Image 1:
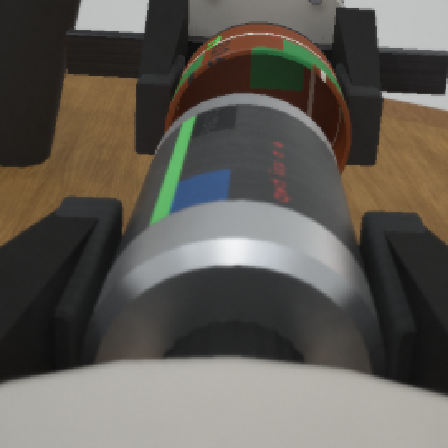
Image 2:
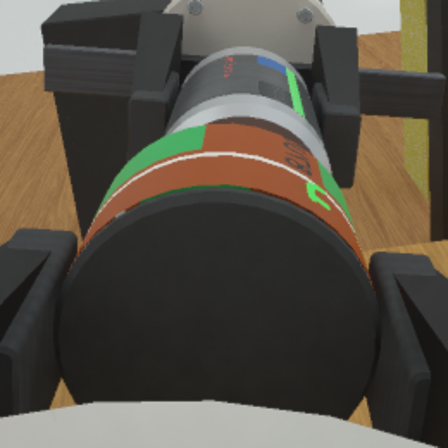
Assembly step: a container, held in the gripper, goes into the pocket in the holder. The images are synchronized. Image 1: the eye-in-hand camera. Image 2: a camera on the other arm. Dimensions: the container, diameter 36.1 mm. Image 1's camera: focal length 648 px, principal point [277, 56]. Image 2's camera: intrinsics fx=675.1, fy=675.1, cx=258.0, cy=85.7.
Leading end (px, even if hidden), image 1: [245, 177]
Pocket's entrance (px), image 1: [258, 138]
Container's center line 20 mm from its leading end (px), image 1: [242, 230]
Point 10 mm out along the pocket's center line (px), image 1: [258, 156]
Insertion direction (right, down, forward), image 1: [-0.02, -0.27, 0.96]
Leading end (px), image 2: [241, 194]
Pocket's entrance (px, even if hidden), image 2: [225, 243]
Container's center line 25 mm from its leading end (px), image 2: [243, 148]
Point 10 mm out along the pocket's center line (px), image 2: [227, 216]
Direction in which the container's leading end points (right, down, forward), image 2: [0.01, 0.27, -0.96]
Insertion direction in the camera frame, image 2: [0.01, 0.27, -0.96]
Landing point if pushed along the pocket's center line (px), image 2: [240, 245]
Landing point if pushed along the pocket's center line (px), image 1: [247, 138]
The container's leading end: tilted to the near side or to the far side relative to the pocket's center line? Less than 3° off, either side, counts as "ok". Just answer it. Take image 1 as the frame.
ok
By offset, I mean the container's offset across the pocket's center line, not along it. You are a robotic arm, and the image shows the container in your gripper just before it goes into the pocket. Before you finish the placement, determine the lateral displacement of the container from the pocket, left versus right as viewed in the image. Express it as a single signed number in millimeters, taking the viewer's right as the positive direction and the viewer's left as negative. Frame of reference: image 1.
-2 mm
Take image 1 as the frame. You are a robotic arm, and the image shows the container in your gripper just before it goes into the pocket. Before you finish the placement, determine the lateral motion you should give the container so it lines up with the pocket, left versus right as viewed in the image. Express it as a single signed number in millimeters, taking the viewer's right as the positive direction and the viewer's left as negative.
+2 mm
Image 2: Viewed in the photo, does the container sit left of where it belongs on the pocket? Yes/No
No
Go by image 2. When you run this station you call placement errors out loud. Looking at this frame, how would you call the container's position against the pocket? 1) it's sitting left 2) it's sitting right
2
